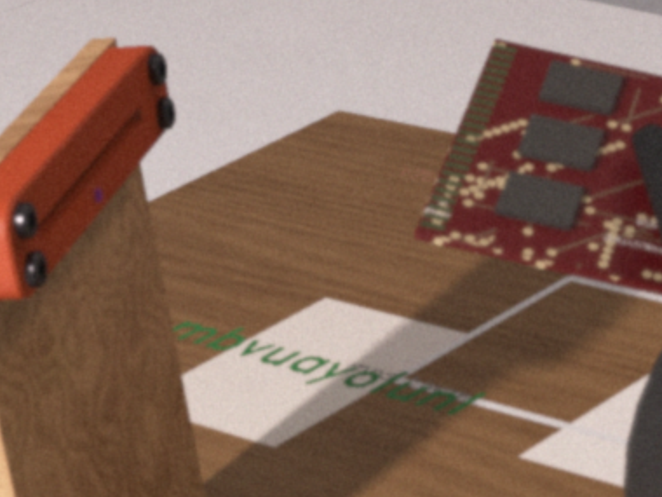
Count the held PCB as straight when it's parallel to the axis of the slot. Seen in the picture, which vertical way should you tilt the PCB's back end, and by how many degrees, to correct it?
Up, 16°
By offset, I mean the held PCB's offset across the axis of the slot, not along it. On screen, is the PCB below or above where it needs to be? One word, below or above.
above
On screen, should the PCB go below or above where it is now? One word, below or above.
below
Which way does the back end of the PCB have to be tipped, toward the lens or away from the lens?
Toward the lens
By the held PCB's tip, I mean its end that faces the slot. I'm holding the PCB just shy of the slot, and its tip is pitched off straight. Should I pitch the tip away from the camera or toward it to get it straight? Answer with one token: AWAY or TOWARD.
AWAY
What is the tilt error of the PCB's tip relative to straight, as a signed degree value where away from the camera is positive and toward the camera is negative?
-6°
